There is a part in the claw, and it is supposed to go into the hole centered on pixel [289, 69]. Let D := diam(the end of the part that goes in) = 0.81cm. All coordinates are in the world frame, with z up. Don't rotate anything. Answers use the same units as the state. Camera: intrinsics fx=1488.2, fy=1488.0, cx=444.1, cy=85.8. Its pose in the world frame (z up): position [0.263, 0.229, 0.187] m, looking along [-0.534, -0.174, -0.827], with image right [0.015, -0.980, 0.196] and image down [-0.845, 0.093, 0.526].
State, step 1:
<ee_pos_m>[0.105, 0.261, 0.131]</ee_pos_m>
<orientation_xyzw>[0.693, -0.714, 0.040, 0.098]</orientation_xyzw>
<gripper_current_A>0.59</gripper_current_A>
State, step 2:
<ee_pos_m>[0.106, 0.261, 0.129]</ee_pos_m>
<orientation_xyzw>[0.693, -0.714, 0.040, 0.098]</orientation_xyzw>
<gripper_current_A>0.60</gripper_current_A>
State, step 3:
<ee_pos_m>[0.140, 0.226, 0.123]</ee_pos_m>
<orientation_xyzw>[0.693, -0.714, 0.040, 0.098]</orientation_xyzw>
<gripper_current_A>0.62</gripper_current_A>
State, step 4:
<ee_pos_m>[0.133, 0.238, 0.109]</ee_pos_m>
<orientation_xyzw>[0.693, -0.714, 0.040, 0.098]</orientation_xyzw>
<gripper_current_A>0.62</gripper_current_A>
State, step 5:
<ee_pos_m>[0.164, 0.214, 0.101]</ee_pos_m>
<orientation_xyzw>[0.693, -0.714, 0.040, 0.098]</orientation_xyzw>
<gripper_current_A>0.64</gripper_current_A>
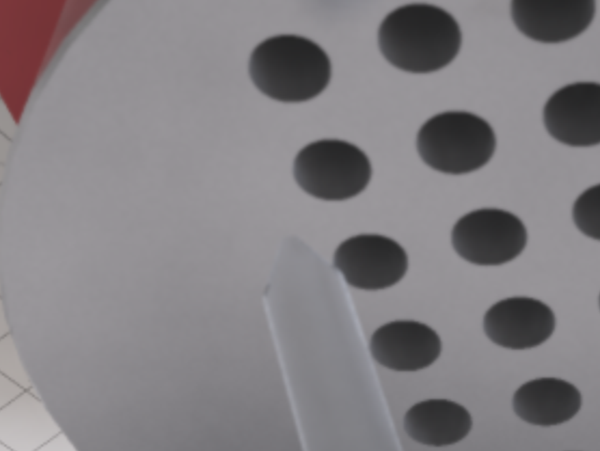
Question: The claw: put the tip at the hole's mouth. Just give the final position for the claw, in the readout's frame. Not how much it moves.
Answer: [0.171, 0.211, 0.079]

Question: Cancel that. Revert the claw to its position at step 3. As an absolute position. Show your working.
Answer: Now at [0.164, 0.214, 0.101]
Move by [-0.024, 0.012, 0.022]
x: 0.164 - 0.024 = 0.140
y: 0.214 + 0.012 = 0.226
z: 0.101 + 0.022 = 0.123
Answer: [0.140, 0.226, 0.123]

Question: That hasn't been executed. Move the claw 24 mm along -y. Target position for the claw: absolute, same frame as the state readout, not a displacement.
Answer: [0.164, 0.190, 0.101]
